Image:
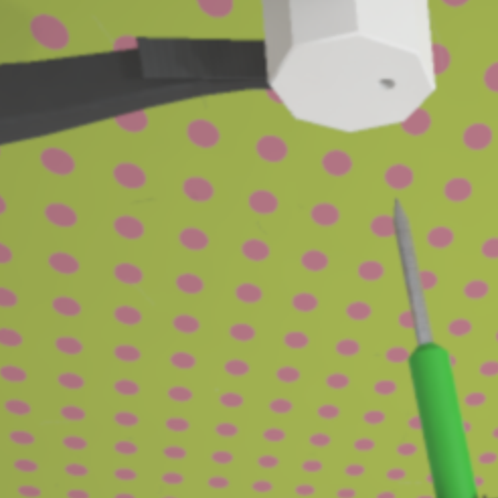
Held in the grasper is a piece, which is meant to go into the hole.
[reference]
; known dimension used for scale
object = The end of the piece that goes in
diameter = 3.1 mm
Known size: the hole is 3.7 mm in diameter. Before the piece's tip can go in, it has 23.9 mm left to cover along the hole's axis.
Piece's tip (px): (396,198)
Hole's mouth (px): (386,84)
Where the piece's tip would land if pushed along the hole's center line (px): (385,80)
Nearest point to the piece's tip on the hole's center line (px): (396,201)
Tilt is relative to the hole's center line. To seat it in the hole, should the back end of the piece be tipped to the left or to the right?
left
